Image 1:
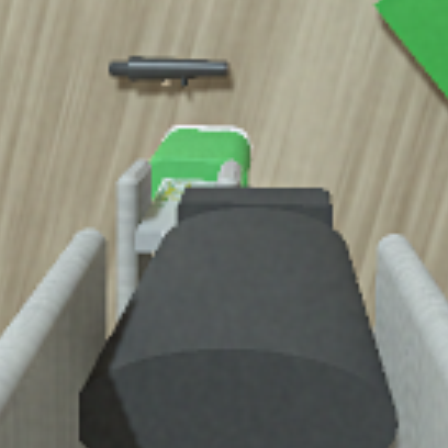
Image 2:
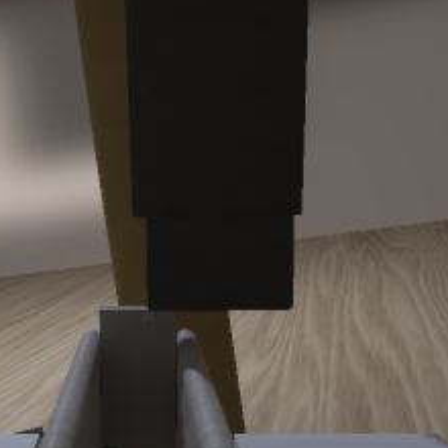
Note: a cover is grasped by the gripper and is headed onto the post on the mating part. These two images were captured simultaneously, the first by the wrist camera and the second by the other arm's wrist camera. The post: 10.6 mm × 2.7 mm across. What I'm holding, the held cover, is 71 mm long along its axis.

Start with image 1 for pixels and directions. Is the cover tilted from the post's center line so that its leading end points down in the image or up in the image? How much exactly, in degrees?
1 degree up
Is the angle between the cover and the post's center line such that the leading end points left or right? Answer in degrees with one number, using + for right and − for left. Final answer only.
1
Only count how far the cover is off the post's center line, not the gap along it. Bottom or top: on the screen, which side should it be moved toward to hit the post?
bottom
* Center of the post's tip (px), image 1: (174, 243)
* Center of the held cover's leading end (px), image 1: (256, 229)
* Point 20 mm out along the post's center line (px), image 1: (162, 278)
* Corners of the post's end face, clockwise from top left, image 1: (135, 231), (214, 235), (213, 255), (134, 251)
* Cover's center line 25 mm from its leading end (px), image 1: (251, 274)
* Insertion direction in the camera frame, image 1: [0.00, -0.13, 0.99]
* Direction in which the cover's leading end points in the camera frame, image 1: [0.01, -0.14, 0.99]
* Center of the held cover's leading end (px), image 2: (217, 302)
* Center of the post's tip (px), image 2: (138, 308)
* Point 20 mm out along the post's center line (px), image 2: (138, 161)
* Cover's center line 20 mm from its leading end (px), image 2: (216, 159)
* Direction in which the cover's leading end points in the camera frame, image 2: [0.02, 0.99, 0.15]
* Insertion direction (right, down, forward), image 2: [0.00, 0.99, 0.14]
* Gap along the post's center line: 0.4 mm
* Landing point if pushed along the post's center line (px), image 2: (217, 305)
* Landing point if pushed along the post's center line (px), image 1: (256, 228)
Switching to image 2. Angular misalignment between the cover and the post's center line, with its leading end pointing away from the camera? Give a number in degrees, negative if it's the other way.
1
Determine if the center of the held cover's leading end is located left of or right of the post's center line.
Right
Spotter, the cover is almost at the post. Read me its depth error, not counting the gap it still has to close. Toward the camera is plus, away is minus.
-2.7 mm
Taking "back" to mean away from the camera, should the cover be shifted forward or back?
forward
